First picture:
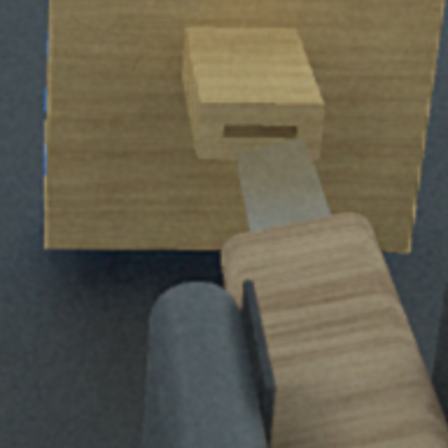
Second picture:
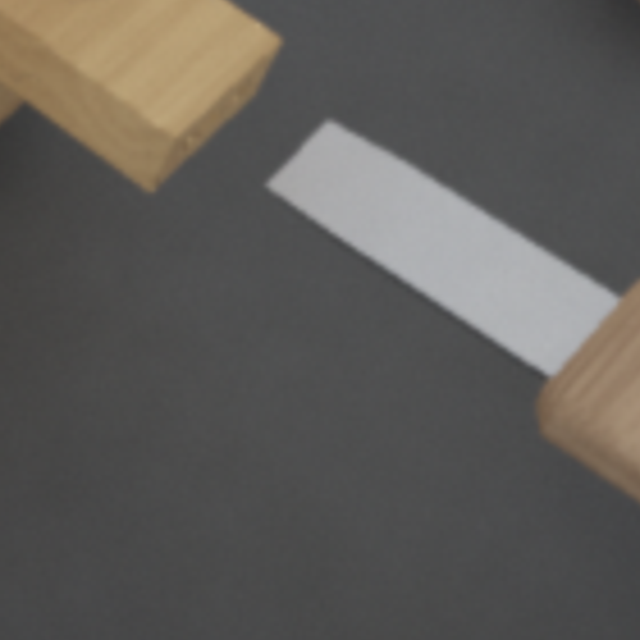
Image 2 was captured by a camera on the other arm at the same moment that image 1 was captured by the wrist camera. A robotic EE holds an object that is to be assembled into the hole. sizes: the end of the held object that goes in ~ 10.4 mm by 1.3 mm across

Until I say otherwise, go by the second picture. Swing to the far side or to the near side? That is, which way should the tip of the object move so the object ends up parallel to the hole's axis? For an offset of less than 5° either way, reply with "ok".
near side
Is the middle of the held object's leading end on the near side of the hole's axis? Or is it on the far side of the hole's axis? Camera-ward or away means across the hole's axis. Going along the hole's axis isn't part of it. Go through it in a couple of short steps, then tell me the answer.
The second picture: tip at [297, 154], hole at [215, 116]
The first picture: tip at [270, 147], hole at [260, 131]
Let g be the gap along the axis, d the offset away from the second picture's camera, and s the offset downward in the second picture
s ≈ -1.6 mm
In the second picture it looks 8.5 mm out along the axis: 0.98 g + 0.17 d = 8.5
In the first picture it looks 2.5 mm out along the axis: 0.5 g + 0.8 d + 0.34 s = 2.5
Solving: g = 9.0 mm, d = -1.8 mm
Answer: near side
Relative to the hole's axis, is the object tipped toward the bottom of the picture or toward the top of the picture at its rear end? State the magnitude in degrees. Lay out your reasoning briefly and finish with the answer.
Tip at [297, 154]
30 mm back along its center line: [571, 332]
If it were straight, that would be at [564, 346]
The difference has a component of 15.2 px toward the top of the picture
At about 11.05 px/mm, that's 15.2 / 11.05 = 1.4 mm
Its rear end leans asin(1.4 / 30) = 3° that way, so its tip points toward the bottom of the picture
Answer: 3° up
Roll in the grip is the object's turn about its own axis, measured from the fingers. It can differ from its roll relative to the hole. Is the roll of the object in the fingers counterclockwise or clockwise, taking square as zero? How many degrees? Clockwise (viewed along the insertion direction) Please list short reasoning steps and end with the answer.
Across its tip, its midline runs from [266, 187] to [327, 122]
Square in the fingers, that would run from [268, 180] to [325, 129]
So it's rolled about 14° counterclockwise
Answer: 14° counterclockwise
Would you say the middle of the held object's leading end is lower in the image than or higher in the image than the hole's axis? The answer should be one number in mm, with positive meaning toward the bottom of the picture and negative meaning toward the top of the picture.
-1.6
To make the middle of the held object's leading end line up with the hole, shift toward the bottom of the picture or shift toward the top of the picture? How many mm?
1.6 mm down
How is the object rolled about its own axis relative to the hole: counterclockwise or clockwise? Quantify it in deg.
15° counterclockwise
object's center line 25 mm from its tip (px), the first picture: [290, 223]
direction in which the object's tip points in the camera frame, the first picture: [0.01, -0.30, 0.95]
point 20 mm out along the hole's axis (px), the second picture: [383, 236]
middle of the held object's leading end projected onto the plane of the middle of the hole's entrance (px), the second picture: [223, 101]
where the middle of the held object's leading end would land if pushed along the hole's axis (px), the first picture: [261, 117]
